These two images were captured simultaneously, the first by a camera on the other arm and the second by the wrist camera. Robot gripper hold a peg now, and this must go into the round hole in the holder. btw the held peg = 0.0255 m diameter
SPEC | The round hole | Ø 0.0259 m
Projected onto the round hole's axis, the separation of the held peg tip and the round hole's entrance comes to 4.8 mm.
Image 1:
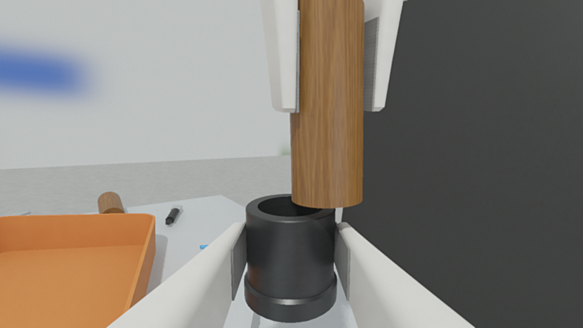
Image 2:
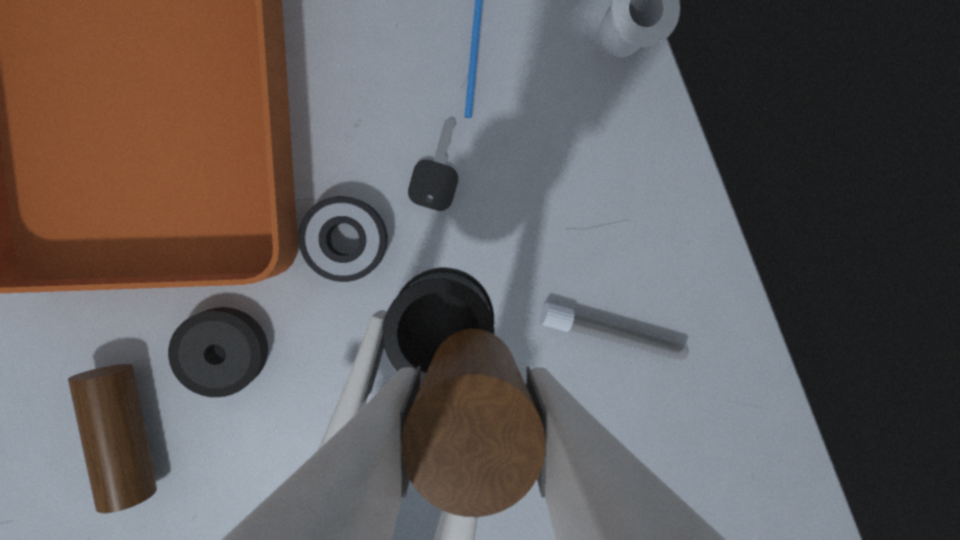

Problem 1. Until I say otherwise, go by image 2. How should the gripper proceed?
Tilt the peg's tail end 3° toward the bottom of the picture, pivoting on its leading end. Shift the peg 10.8 mm to the left and 10.4 mm toward the top of the picture. Then push it straight in.
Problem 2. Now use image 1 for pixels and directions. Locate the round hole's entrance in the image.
[290, 205]
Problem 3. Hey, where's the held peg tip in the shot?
[326, 198]
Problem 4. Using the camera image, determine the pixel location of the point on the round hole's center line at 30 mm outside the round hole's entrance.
[290, 128]
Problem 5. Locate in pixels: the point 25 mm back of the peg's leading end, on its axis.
[326, 129]
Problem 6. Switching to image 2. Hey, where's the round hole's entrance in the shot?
[438, 334]
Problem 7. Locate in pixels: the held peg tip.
[473, 370]
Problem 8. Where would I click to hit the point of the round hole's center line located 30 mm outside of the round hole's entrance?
[431, 356]
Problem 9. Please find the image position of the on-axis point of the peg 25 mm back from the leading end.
[473, 390]
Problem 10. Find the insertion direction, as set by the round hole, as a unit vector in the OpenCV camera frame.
[-0.02, -0.08, 1.00]
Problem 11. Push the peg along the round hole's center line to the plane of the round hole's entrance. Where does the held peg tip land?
[473, 366]
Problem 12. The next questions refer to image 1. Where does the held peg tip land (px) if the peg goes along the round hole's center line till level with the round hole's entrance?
[326, 211]
